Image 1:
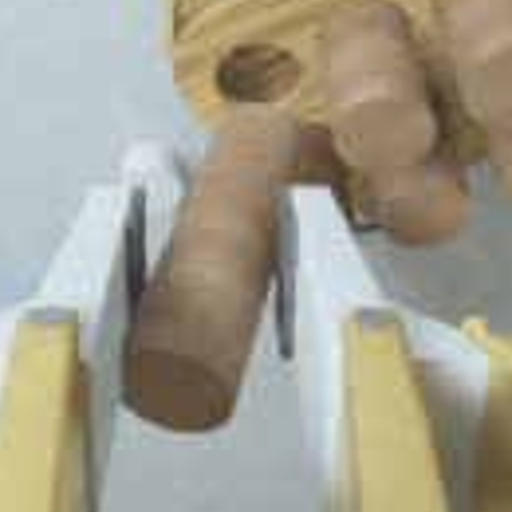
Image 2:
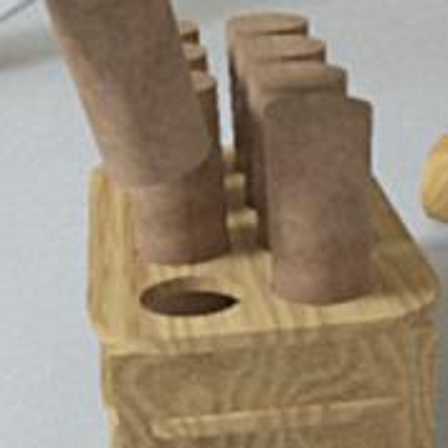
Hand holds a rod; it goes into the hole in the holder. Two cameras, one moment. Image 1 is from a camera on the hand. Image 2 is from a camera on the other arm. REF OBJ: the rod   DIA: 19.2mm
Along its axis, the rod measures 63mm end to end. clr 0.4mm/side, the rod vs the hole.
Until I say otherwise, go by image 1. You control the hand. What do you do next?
Tilt the rod's rear end 14° right and 6° farther from the camera, pivoting on its leading end. Move the rod 3.7 mm farther from the camera. Then guide it straight in.
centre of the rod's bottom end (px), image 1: [262, 143]
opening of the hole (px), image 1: [258, 79]
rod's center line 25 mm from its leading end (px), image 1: [232, 224]
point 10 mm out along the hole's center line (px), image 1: [260, 108]
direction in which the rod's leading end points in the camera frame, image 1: [0.23, -0.62, 0.74]
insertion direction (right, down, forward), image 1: [-0.01, -0.71, 0.70]
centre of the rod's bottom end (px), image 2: [158, 156]
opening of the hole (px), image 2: [191, 295]
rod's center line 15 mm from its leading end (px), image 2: [131, 72]
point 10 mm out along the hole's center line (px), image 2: [186, 244]
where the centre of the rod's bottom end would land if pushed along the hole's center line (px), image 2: [173, 294]
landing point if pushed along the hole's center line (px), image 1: [258, 66]
